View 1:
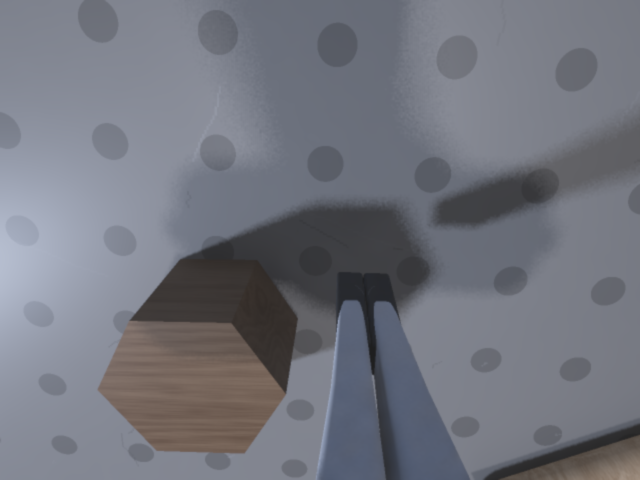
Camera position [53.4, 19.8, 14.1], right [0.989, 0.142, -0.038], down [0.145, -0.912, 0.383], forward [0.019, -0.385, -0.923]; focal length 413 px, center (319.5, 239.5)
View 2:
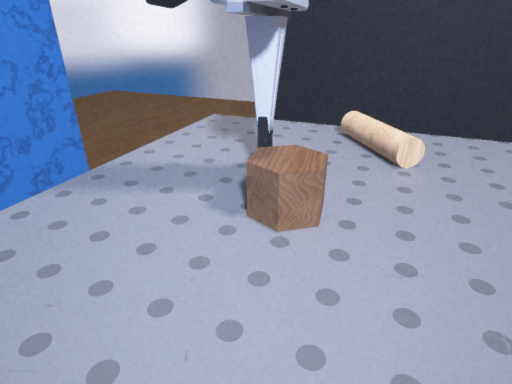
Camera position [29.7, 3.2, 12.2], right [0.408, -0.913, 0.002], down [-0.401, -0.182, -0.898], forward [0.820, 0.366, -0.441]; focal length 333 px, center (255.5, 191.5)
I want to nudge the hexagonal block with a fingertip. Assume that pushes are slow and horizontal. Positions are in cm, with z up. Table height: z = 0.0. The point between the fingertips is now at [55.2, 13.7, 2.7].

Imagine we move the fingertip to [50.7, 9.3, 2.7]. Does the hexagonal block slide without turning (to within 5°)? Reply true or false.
false

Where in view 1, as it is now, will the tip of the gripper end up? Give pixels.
[214, 376]

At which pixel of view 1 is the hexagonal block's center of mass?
[210, 349]

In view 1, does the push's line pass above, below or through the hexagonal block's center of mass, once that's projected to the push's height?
Below it

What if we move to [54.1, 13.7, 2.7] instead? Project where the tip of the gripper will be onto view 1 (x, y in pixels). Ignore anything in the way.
[330, 281]
